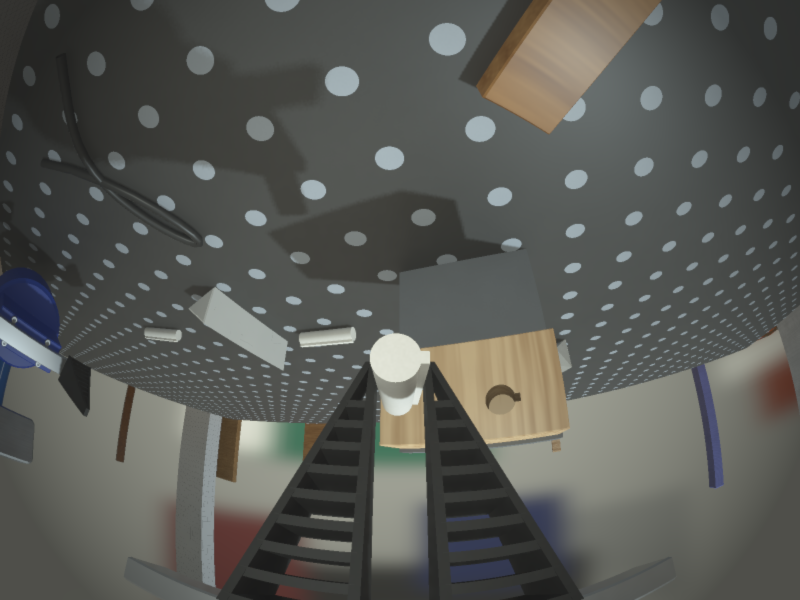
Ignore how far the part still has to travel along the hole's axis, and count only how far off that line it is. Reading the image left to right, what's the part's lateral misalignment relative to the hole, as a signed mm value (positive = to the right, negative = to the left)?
-35.1 mm
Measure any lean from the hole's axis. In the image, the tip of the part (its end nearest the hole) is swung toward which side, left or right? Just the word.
left
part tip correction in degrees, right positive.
19
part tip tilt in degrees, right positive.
-19
